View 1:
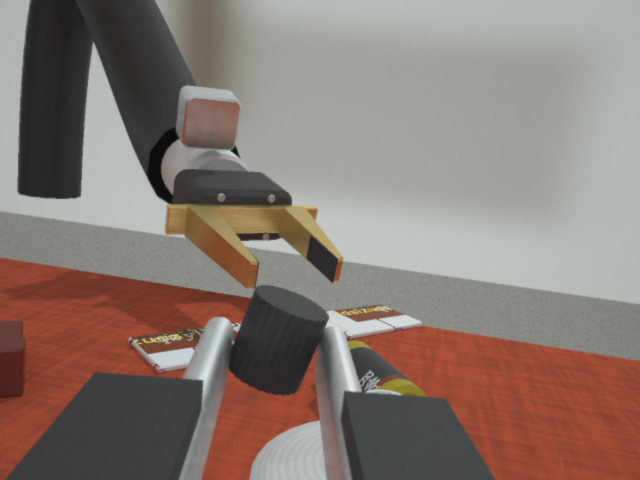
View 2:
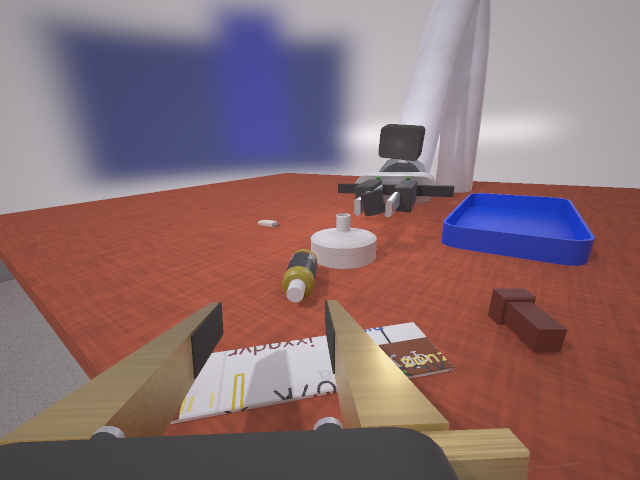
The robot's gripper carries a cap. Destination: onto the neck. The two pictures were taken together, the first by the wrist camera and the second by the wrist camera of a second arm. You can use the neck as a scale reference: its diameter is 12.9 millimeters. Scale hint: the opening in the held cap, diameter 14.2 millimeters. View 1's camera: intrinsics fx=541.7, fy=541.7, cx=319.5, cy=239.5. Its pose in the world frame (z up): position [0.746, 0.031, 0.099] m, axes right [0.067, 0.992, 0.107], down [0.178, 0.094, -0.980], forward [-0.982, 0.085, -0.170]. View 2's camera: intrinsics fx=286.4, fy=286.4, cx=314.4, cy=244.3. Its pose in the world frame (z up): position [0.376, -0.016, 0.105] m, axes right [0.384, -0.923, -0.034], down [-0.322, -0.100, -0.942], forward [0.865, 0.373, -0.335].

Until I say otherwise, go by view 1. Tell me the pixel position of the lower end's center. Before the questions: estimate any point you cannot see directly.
(263, 373)
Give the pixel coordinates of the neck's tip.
(386, 401)
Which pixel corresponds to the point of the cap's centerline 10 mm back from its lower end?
(278, 336)
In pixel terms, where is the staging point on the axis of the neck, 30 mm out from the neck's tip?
(403, 281)
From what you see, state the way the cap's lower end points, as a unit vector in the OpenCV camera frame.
[-0.38, 0.91, 0.15]
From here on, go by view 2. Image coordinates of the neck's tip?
(343, 214)
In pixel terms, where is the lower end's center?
(375, 213)
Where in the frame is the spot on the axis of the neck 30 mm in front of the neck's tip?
(343, 182)
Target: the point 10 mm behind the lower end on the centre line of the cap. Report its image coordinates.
(372, 202)
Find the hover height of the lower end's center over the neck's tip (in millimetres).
3.9
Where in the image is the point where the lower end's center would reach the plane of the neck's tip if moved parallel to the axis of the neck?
(375, 217)
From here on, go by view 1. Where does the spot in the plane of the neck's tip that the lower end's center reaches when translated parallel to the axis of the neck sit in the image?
(261, 388)
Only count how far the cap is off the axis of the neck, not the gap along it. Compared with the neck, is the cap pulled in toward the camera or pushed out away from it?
Pulled in
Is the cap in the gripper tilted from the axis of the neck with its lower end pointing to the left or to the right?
left
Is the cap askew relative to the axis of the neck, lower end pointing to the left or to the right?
left
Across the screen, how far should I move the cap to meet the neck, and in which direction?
30.3 mm to the right
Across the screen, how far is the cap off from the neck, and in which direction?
30.3 mm to the left
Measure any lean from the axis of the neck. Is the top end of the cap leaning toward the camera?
No
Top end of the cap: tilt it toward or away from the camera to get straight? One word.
toward
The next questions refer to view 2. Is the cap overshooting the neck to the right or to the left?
right
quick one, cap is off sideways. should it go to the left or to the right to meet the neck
to the left
